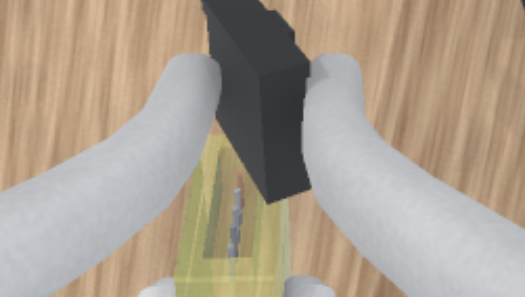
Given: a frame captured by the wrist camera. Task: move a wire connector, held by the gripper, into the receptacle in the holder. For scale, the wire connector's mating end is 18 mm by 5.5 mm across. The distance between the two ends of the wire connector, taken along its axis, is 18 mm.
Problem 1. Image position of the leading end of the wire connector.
(260, 153)
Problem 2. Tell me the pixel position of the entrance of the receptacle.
(234, 198)
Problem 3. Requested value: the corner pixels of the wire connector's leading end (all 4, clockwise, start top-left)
(215, 120), (254, 107), (311, 191), (267, 207)
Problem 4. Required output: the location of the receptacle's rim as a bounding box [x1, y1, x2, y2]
[202, 147, 262, 258]
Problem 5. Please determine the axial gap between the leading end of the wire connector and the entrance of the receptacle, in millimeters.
6.8 mm
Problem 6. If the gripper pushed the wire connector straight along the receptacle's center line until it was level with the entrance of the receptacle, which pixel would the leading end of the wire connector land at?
(263, 195)
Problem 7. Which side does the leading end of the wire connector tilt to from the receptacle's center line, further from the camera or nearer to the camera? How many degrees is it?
nearer, 4 degrees
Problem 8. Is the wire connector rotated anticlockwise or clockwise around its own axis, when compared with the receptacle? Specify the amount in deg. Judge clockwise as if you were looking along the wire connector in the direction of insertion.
anticlockwise, 26 degrees
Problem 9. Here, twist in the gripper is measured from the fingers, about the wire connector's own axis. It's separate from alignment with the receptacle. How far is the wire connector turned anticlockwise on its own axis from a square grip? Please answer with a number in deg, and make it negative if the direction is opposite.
26
